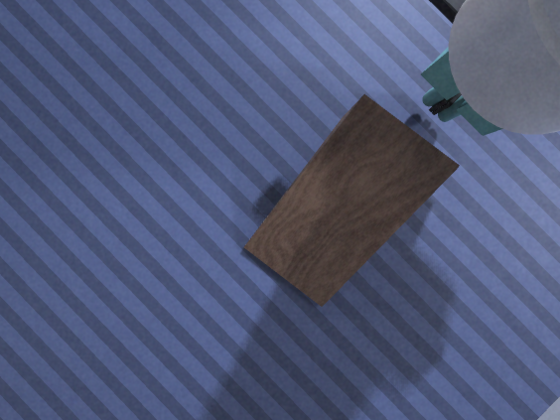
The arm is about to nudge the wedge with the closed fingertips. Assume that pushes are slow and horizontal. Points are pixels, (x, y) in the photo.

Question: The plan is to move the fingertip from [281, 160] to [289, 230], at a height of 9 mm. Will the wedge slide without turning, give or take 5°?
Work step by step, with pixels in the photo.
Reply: In the photo, it goes mostly down.
The center of mass is at [352, 190].
The push's line passes left of the center of mass.
Pushing down, left of the center of mass, turns it counterclockwise.
Answer: No
